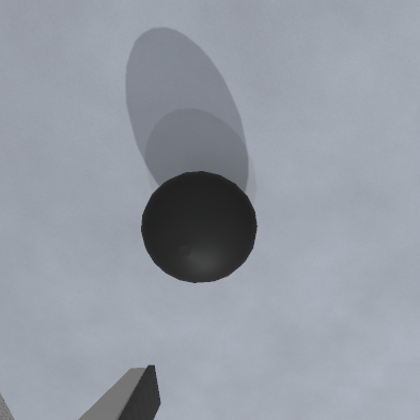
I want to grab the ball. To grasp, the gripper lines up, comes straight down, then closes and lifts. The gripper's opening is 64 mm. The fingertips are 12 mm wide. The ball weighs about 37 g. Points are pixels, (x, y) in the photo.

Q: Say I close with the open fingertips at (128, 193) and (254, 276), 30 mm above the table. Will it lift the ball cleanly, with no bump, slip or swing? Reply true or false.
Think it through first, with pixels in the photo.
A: Way in: clear.
The fingers overlap it by 19 mm from their tips.
Width at the pads: 47 mm
Once gripped, the pads press on it about 10° from head-on.
Weight: about 37 g
Center of mass: (200, 227), 3 mm horizontally from the middle of where it's gripped
The pads can hold that.
Answer: true
